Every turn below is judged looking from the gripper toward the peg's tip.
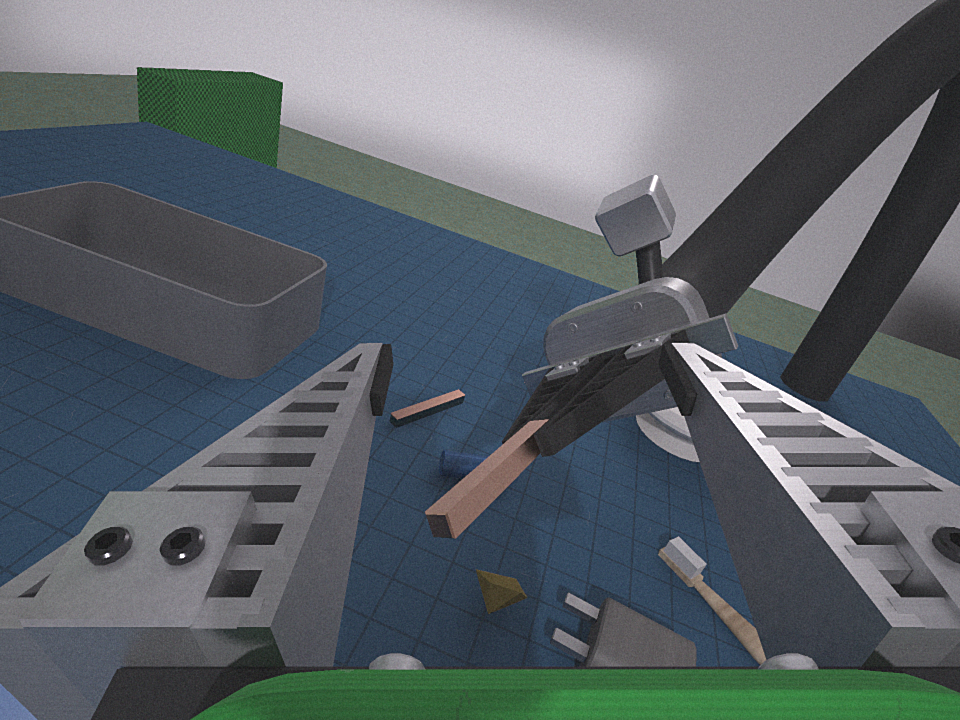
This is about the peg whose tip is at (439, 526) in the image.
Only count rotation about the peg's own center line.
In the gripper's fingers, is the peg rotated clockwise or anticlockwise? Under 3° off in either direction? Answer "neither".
Anticlockwise
